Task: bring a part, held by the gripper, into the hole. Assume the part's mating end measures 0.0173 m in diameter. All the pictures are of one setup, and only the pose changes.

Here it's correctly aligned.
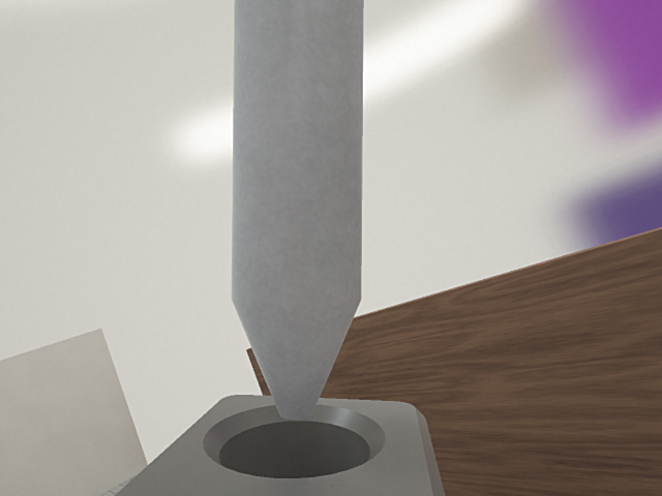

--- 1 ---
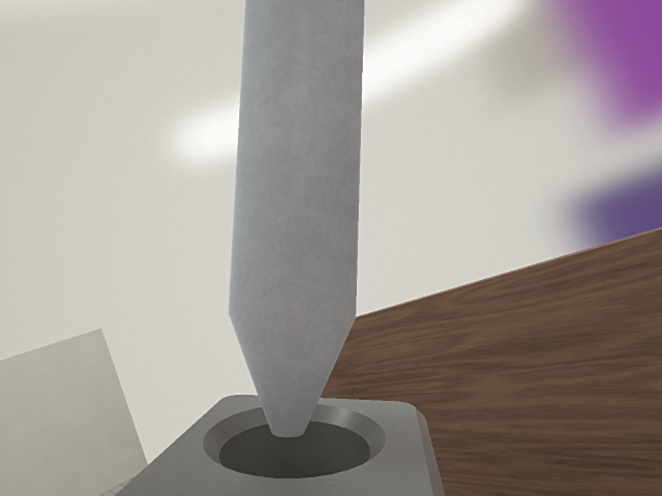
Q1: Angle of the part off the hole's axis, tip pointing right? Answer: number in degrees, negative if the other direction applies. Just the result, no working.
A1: -2
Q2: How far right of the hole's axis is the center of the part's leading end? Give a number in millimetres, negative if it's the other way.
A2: -1.1
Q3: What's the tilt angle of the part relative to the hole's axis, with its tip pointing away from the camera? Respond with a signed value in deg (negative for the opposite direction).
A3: -5
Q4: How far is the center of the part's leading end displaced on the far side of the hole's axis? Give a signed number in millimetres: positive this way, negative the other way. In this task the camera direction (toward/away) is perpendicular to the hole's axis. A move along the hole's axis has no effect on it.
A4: -0.3
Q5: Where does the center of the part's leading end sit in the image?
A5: (287, 432)
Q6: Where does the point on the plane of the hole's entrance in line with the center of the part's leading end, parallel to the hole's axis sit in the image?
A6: (287, 434)
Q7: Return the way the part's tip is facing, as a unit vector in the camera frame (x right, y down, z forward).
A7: [-0.03, 0.99, -0.10]

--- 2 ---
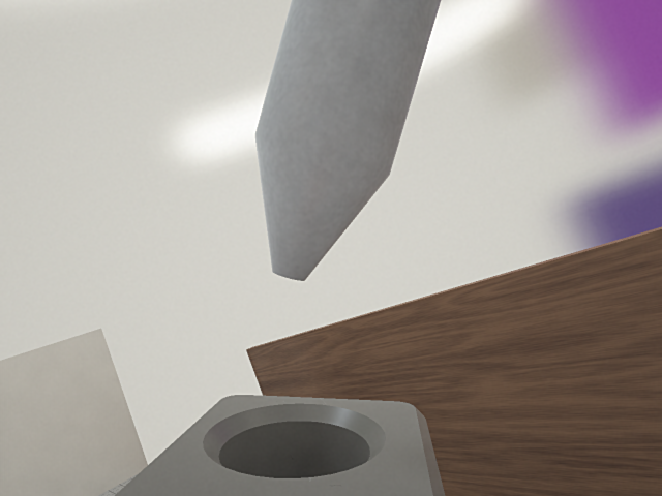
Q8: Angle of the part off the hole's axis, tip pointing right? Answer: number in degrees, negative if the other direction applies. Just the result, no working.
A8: -15
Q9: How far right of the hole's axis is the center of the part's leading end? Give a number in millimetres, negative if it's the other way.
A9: -1.1
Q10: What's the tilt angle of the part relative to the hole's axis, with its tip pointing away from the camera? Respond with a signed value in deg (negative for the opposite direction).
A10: 6
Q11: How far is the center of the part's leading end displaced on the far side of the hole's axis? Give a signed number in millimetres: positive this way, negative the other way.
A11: -3.3
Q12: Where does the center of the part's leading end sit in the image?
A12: (288, 275)
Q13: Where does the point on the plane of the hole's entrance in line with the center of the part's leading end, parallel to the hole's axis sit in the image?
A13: (287, 444)
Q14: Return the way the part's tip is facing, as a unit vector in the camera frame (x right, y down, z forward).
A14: [-0.28, 0.96, 0.06]

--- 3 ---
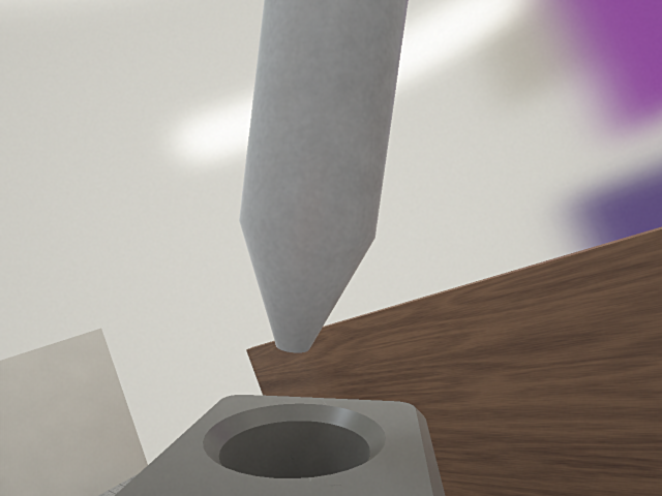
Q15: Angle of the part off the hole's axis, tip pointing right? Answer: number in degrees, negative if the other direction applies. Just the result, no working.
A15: -7
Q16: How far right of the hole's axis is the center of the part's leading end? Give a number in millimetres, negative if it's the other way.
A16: -0.5
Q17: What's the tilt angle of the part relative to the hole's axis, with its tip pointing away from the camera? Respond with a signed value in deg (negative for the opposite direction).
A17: 6
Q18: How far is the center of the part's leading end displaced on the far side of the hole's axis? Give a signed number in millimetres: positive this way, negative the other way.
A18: -1.8
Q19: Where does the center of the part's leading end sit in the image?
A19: (292, 347)
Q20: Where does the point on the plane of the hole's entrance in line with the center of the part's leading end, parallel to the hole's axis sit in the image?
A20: (291, 439)
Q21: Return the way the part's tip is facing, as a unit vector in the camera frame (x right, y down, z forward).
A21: [-0.13, 0.99, 0.08]

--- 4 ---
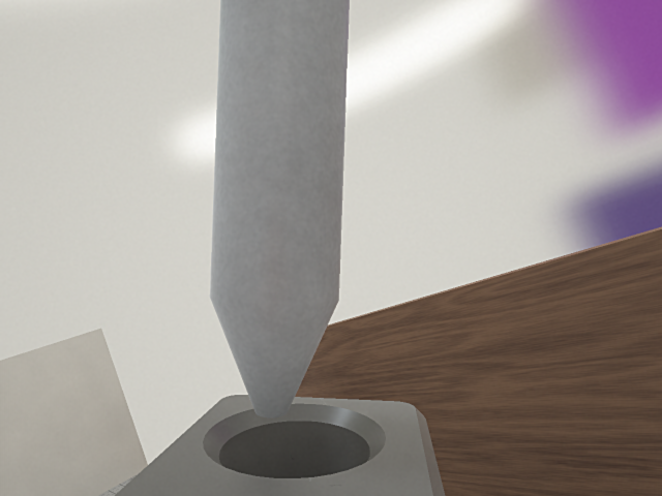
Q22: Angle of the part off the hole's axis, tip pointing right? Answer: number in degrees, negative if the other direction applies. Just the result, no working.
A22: -2
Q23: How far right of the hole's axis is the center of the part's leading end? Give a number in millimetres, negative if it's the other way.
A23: -3.3
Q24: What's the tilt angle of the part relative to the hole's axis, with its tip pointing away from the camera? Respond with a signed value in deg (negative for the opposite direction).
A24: 0
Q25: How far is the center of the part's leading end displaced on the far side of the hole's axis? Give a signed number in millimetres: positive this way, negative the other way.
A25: 1.0
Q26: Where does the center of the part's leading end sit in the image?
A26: (271, 412)
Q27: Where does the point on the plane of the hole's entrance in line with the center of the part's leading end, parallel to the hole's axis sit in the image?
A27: (271, 431)
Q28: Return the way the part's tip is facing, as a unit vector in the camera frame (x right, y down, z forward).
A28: [-0.04, 1.00, 0.00]

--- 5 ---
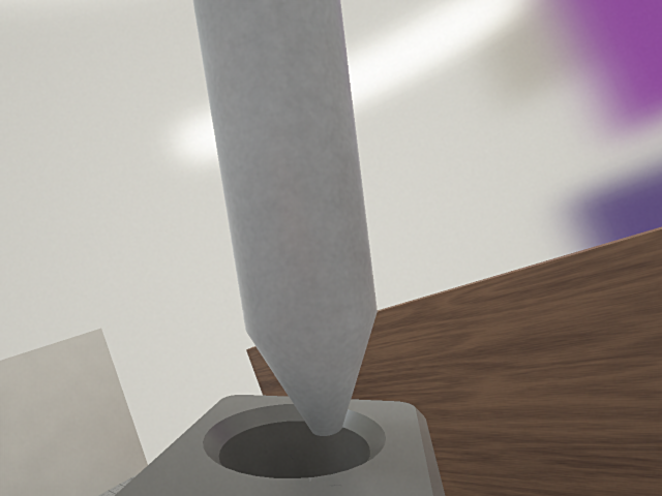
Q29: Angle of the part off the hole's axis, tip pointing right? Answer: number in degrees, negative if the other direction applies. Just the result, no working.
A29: 8
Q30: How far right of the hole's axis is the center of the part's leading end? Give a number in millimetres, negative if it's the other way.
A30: 4.2
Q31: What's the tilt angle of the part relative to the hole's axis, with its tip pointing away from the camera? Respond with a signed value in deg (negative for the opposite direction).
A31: 8
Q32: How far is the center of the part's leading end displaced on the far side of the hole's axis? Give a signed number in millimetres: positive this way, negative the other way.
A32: 0.7
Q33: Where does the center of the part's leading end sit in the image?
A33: (327, 427)
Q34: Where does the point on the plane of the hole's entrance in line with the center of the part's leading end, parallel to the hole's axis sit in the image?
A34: (326, 431)
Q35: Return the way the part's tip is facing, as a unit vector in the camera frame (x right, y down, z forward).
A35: [0.13, 0.98, 0.13]
